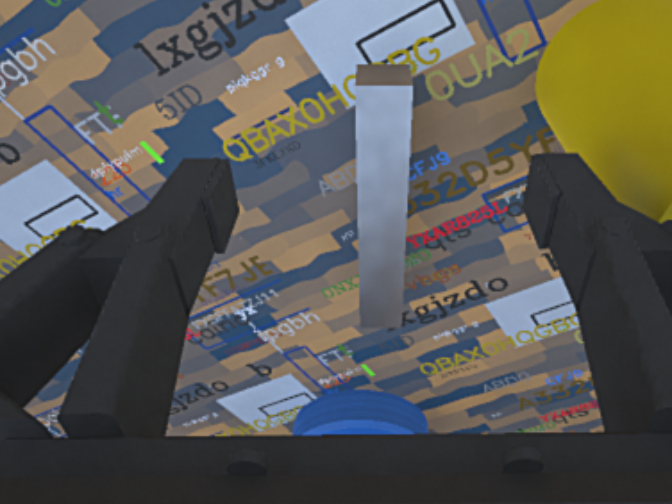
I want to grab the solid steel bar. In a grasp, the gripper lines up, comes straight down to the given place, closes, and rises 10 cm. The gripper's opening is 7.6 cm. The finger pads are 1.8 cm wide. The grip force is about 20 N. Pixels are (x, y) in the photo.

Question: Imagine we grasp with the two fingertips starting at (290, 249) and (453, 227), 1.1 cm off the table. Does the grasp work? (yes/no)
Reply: yes
